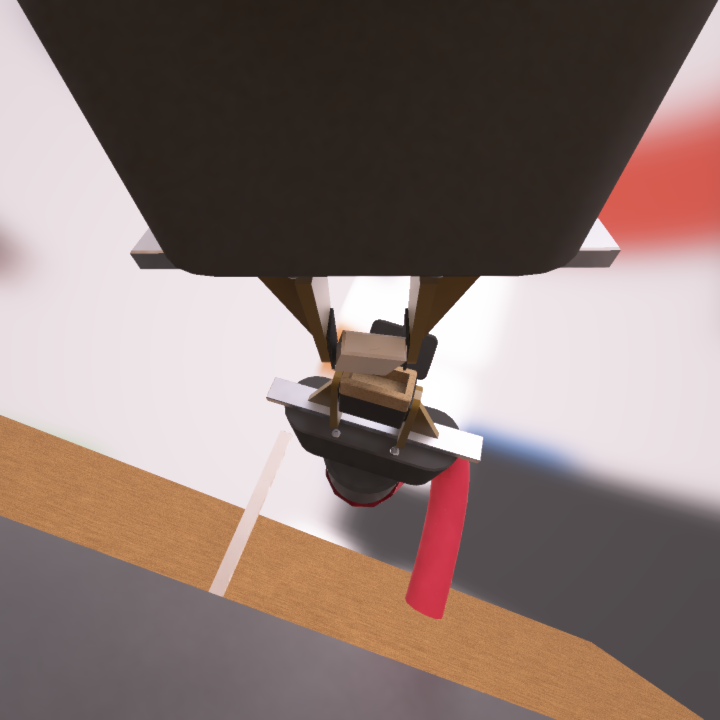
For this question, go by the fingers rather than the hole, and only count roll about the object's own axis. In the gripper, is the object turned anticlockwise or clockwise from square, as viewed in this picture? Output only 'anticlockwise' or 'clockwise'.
clockwise
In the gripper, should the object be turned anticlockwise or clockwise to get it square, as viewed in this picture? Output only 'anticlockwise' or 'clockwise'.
anticlockwise
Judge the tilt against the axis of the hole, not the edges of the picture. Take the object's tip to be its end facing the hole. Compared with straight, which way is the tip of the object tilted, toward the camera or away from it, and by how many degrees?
Away from the camera, 26°
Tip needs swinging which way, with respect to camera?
Toward the camera.
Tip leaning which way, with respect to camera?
Away from the camera.
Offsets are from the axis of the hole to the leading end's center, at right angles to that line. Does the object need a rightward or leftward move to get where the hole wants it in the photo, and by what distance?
Rightward, 9 mm
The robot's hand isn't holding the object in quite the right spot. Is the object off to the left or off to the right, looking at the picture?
It's off to the left.
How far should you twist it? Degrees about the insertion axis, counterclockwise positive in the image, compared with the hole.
-15
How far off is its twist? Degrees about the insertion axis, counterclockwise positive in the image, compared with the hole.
+15
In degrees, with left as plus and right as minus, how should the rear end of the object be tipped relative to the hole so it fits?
+9°
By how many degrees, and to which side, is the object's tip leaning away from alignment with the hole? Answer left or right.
9 degrees, left
